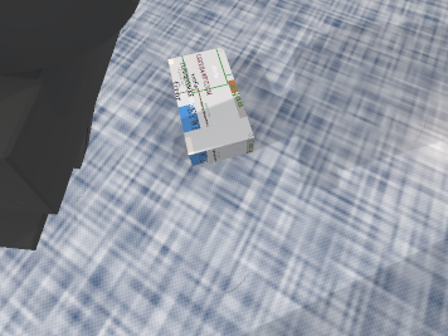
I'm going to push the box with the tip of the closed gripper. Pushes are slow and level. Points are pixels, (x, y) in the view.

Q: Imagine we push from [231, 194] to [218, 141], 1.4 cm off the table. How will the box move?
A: It slides along with almost no turn.
